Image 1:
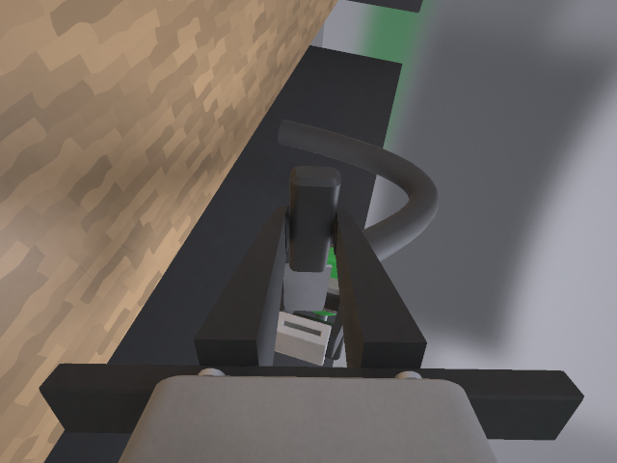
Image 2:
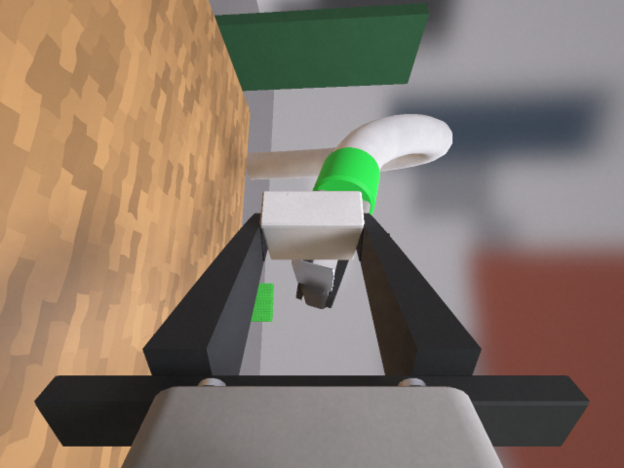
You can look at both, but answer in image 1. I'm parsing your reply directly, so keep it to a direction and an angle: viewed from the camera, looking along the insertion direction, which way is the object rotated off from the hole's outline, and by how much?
counterclockwise 17°

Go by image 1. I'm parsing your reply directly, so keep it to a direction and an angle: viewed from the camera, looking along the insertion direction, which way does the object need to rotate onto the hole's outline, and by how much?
clockwise 17°

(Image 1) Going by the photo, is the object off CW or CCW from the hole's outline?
It's off 17° CCW.

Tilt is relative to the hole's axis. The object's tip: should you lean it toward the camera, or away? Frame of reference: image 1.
toward

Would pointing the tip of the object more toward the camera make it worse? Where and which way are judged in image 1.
No

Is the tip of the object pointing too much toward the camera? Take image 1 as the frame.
No
